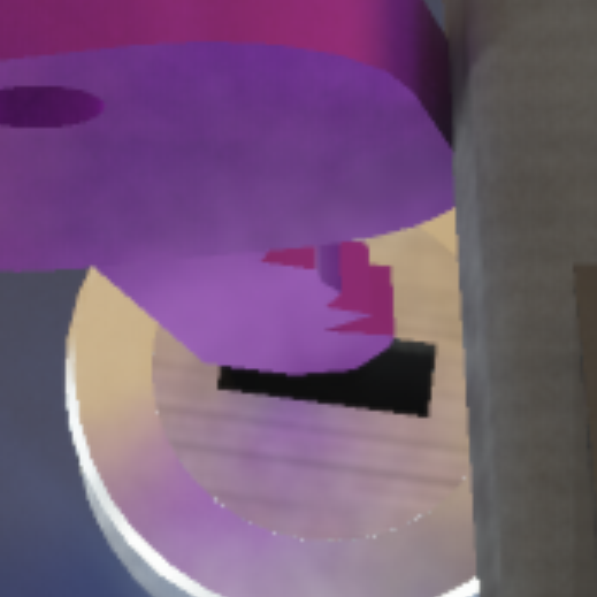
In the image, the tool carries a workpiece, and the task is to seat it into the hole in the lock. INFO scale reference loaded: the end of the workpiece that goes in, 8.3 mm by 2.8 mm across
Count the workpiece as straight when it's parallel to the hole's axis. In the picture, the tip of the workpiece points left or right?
right
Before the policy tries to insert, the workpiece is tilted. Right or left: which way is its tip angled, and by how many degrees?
Right, 13 degrees
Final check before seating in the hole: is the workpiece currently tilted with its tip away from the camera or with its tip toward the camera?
It is tilted with its tip 4° away from the camera.
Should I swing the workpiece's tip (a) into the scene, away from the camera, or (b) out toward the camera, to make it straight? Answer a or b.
b
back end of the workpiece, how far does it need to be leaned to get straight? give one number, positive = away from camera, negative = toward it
+4°
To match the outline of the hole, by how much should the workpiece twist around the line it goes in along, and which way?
Clockwise, 9°.
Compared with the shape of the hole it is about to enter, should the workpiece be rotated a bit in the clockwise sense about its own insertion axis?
Yes
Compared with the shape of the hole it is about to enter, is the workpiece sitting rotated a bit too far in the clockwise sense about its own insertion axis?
No
